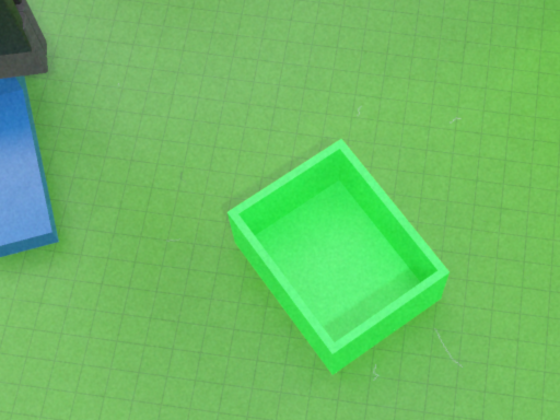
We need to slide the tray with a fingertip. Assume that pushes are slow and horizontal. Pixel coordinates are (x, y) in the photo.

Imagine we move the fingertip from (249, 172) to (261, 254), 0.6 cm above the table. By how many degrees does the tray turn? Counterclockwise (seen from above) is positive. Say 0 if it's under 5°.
24

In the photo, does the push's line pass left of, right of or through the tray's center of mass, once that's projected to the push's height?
Left of it

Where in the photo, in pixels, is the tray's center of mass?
(337, 259)

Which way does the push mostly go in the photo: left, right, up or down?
down
